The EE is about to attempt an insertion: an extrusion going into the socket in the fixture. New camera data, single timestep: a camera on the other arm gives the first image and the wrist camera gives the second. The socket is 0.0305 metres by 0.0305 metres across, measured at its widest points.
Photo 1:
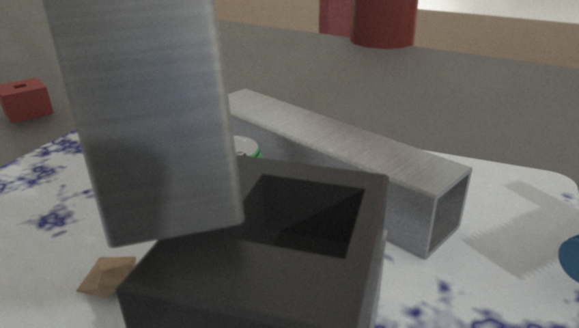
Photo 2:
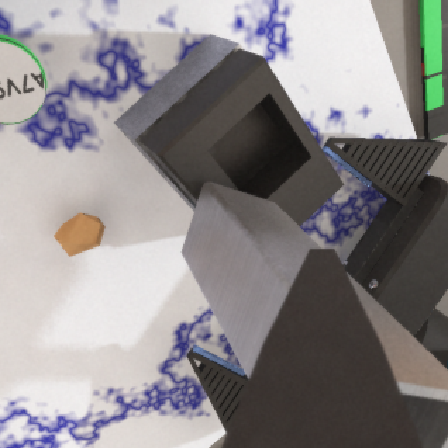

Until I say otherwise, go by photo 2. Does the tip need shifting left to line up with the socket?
No

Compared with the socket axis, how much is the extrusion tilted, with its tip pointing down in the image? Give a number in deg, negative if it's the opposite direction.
2

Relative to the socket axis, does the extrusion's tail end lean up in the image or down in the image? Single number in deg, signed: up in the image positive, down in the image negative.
2

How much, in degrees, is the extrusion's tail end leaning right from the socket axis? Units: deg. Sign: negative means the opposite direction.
-8

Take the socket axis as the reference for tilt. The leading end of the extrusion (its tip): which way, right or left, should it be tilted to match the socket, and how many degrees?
Left, 8°

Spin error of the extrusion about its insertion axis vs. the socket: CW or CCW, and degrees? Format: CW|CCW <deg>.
CCW 31

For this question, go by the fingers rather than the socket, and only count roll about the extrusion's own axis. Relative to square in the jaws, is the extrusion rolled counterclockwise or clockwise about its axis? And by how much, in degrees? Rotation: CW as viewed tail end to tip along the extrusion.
Clockwise, 24 deg

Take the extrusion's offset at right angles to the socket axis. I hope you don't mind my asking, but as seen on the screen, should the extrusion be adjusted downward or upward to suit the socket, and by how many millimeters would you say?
Upward, 25.0 mm

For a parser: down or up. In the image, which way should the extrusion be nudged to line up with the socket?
up
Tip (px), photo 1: [176, 206]
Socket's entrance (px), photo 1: [297, 210]
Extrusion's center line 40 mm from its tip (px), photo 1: [144, 40]
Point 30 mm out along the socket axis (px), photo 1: [297, 100]
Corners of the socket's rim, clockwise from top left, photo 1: [262, 173], [365, 188], [345, 259], [218, 236]
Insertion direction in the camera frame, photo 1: [0.01, 0.87, 0.49]
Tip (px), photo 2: [229, 229]
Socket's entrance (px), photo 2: [262, 154]
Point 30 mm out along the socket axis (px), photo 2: [300, 176]
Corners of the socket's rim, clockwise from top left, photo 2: [207, 150], [269, 92], [311, 157], [254, 210]
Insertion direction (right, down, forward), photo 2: [-0.51, -0.48, 0.71]
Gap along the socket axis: 3.8 mm
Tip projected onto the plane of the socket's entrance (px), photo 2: [225, 226]
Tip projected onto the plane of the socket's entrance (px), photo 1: [178, 219]

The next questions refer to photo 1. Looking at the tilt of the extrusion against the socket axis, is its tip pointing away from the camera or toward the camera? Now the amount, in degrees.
Toward, 8 deg

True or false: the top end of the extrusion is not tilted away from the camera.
False
